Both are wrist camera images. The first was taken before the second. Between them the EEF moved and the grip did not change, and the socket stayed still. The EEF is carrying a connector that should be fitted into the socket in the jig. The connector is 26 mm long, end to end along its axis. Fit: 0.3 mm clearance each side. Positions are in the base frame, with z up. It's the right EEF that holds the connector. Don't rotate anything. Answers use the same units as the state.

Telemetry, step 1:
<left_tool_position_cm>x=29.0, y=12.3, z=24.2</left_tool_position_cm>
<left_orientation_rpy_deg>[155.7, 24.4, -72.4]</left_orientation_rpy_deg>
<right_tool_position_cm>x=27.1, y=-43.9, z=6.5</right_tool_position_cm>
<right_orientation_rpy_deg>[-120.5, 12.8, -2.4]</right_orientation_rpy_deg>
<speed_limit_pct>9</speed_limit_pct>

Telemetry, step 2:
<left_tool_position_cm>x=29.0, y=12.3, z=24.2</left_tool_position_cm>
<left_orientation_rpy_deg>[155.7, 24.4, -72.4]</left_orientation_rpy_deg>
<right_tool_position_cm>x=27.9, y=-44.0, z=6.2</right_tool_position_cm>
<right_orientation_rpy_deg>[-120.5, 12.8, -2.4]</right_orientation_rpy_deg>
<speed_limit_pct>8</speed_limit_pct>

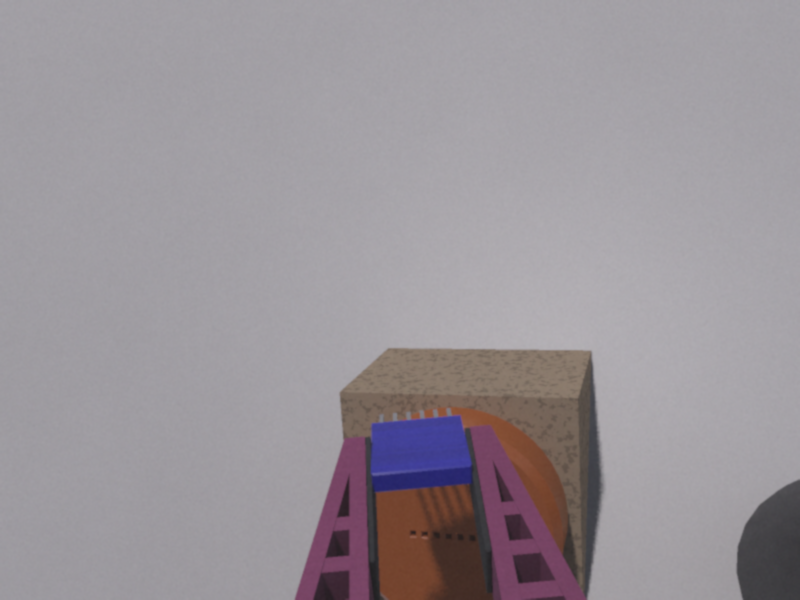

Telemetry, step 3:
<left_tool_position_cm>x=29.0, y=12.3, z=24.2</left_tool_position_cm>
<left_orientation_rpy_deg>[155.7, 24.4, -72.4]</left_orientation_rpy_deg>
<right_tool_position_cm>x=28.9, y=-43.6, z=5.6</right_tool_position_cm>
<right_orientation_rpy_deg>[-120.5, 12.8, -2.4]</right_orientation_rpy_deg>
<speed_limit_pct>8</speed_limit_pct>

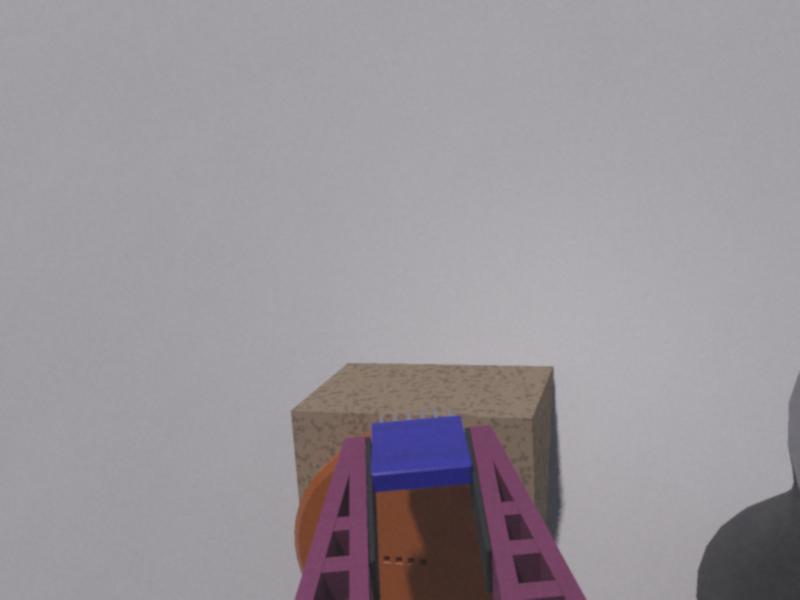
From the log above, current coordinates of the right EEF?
x=28.9, y=-43.6, z=5.6

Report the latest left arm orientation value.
[155.7, 24.4, -72.4]
